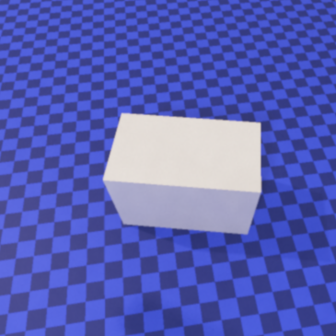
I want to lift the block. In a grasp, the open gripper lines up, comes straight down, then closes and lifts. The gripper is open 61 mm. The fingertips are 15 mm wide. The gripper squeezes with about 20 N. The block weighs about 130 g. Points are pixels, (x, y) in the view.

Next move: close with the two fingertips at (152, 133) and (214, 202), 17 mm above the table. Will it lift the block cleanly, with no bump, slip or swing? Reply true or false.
false
